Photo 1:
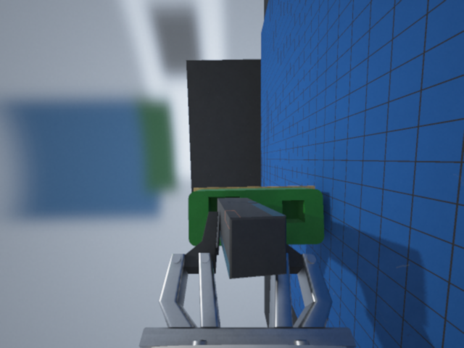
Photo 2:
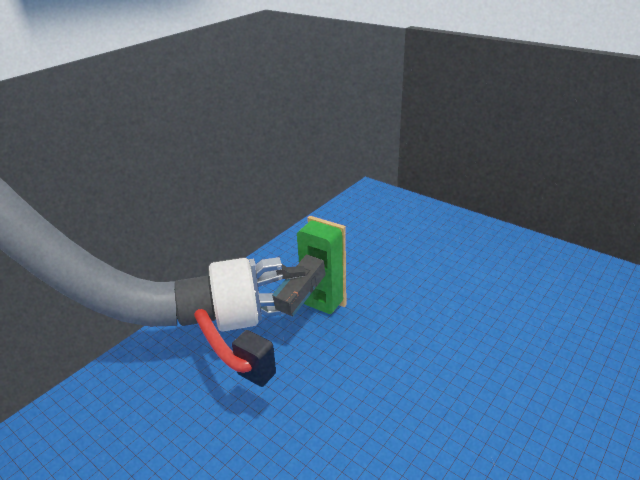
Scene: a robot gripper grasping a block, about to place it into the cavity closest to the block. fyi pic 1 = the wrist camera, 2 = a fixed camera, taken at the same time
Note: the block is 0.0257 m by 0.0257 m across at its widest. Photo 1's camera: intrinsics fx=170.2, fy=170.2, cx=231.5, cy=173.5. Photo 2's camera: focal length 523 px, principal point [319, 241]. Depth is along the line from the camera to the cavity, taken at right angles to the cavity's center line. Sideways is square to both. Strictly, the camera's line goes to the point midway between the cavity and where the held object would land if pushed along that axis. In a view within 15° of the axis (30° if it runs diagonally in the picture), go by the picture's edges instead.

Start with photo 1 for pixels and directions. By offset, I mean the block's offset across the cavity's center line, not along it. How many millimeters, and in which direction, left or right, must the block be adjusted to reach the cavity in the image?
7 mm, left
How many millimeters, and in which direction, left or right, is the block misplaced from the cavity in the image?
7 mm, right
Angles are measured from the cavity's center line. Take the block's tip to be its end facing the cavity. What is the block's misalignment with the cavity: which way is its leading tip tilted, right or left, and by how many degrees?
Left, 9 degrees
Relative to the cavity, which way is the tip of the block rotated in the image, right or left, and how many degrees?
Left, 9 degrees
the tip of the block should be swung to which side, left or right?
right
